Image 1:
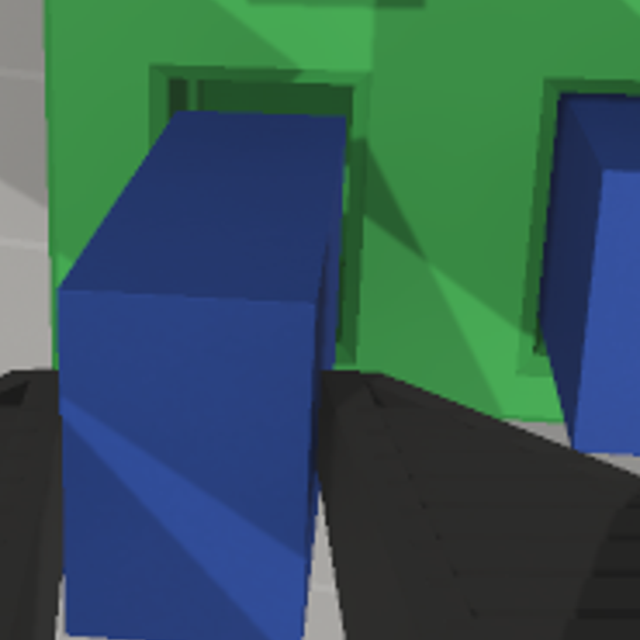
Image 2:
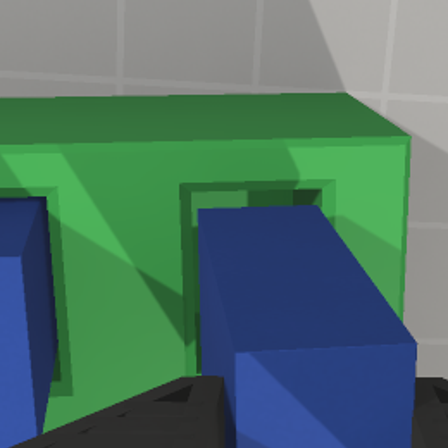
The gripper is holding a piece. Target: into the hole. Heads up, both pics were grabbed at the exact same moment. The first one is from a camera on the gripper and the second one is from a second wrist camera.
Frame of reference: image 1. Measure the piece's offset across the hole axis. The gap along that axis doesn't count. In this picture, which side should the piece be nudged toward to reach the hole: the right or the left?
It should be nudged toward the left.
